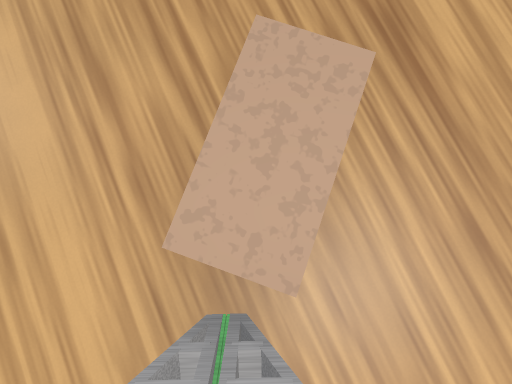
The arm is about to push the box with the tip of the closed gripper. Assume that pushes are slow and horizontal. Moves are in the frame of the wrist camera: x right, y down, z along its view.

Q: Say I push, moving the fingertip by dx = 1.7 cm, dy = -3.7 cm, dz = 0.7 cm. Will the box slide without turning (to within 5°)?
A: No.

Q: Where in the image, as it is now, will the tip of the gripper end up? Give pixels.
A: [278, 210]

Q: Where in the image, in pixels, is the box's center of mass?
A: [272, 158]
